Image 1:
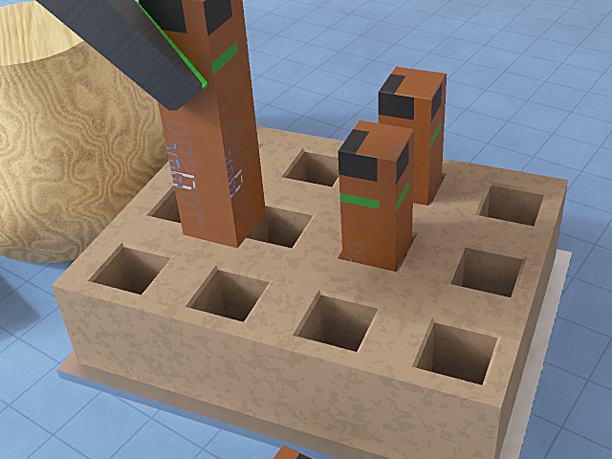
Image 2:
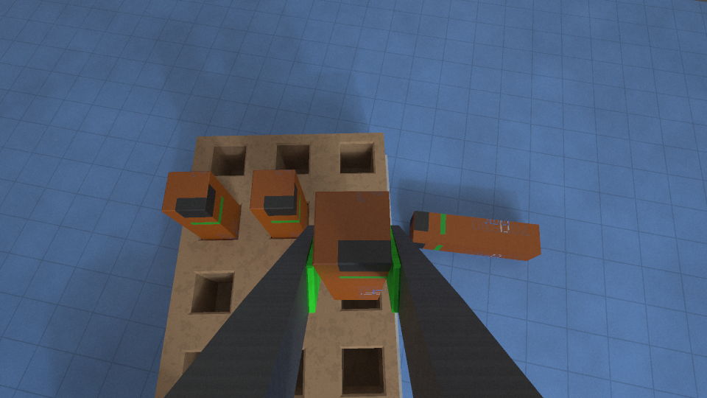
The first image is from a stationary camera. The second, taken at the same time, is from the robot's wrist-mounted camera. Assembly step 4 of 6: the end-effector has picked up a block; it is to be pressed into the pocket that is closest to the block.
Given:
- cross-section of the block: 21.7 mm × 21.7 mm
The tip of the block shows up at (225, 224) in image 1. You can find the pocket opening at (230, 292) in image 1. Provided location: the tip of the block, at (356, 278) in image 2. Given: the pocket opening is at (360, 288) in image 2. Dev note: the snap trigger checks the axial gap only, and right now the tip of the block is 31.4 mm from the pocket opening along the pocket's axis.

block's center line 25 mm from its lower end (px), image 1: (216, 165)
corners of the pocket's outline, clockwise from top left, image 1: (217, 267), (269, 280), (243, 319), (189, 305)
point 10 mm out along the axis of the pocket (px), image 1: (226, 272)
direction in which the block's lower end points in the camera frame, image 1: [0.06, 0.79, 0.61]
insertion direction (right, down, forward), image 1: [0.06, 0.78, 0.63]
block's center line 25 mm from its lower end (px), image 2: (355, 268)
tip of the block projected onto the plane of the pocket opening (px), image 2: (356, 286)
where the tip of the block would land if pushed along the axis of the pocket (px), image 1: (235, 288)

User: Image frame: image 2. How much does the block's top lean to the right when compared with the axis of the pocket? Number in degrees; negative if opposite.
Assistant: -1

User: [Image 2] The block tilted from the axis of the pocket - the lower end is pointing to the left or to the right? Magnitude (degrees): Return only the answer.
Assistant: right, 1 deg

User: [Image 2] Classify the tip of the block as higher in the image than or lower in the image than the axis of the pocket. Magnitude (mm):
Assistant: higher, 1 mm
